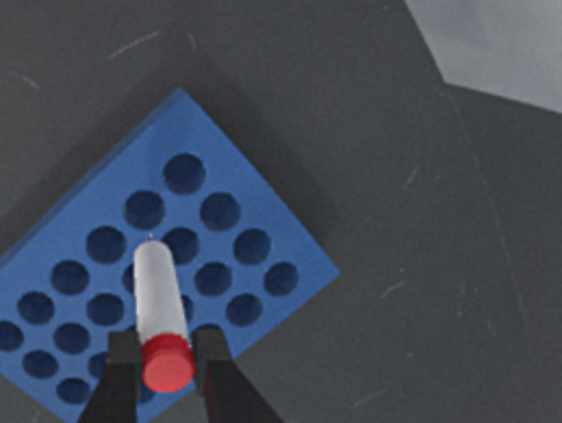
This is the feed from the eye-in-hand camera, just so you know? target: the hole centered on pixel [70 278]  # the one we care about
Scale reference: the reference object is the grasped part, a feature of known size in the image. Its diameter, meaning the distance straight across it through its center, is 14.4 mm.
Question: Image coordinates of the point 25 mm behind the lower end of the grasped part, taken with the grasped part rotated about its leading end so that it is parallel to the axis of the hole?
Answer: (152,260)
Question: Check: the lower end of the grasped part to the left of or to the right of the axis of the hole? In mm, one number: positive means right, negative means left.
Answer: 34.4
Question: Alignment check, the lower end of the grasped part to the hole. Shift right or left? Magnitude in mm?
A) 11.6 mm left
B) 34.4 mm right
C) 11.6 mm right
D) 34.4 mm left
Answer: D
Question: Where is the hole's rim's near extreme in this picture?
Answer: (70,260)
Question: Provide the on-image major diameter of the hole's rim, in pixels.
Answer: 40
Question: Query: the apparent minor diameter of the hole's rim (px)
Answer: 35
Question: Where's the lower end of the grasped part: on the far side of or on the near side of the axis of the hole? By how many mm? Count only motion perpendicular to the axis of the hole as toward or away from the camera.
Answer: 27.8 mm to the near side
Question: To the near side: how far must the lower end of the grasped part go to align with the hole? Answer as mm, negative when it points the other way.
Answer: -27.8
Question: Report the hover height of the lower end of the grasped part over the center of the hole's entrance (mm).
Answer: 11.6
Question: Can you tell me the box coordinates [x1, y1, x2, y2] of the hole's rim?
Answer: [50, 260, 89, 295]
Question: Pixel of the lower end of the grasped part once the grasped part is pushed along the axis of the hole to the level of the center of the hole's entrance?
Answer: (148,226)
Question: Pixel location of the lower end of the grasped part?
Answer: (149,236)
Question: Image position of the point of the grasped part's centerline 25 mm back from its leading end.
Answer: (152,260)
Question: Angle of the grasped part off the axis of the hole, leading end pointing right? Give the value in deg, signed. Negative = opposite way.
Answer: 0
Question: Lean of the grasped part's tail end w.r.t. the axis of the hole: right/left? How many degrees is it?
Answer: 0°
